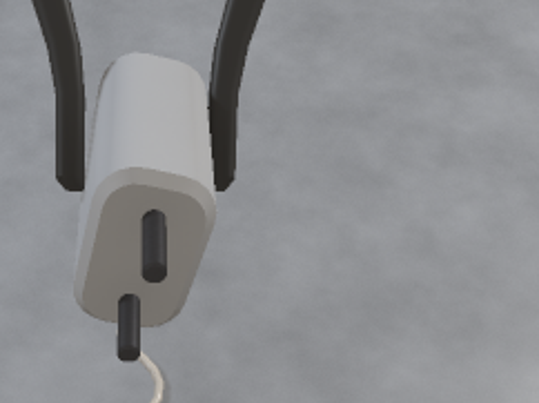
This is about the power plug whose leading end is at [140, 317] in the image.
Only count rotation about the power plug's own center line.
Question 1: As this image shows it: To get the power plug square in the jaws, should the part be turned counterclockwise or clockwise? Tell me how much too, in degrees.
counterclockwise, 13°
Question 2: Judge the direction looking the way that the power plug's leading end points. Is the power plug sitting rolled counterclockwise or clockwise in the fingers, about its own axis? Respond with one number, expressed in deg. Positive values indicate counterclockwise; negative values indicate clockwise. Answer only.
13
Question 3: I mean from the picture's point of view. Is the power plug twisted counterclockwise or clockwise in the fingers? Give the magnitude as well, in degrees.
clockwise, 13°
